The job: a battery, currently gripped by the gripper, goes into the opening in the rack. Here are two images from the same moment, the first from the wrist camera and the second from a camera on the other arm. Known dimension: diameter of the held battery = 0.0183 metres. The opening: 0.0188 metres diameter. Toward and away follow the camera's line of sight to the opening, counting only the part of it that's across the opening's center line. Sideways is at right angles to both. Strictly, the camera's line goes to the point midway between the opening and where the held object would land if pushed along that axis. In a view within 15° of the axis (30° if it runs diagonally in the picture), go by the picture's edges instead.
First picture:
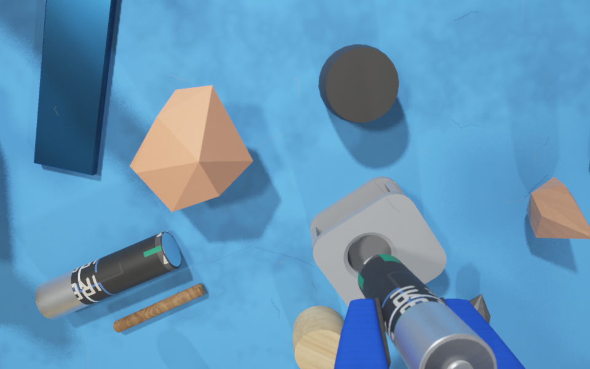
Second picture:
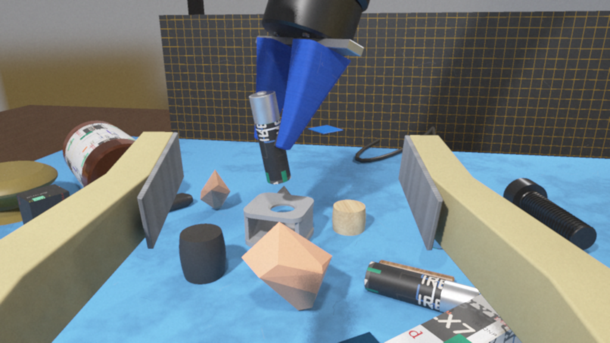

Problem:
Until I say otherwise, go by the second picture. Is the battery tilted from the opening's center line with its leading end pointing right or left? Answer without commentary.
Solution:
right

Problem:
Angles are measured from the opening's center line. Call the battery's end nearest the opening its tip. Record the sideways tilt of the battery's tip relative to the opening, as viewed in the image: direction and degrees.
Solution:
Right, 9°

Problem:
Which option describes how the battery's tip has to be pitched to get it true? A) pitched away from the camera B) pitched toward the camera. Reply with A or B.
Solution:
B

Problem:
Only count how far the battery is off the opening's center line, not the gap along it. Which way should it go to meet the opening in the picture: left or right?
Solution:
Right

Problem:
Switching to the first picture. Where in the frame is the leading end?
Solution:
x=381, y=277

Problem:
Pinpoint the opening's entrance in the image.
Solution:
x=370, y=257

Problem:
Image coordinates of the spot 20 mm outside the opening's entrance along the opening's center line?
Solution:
x=379, y=280

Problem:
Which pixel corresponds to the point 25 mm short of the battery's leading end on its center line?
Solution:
x=403, y=304

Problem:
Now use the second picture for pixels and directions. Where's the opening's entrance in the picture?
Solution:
x=282, y=206

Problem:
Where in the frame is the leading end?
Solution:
x=279, y=179

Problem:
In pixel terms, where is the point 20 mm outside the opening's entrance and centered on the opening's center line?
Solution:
x=281, y=181

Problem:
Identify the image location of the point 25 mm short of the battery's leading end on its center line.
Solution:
x=272, y=148

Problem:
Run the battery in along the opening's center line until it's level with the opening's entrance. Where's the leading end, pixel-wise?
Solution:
x=279, y=207

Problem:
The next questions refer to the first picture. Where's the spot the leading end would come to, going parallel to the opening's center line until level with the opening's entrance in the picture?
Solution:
x=370, y=252
